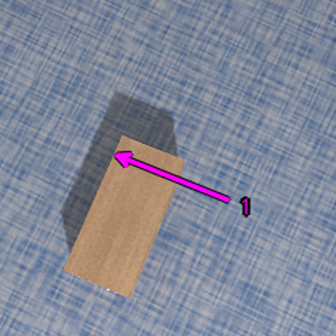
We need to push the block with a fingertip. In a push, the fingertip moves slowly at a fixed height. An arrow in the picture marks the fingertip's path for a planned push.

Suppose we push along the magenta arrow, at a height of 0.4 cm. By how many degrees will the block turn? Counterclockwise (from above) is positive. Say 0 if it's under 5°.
45
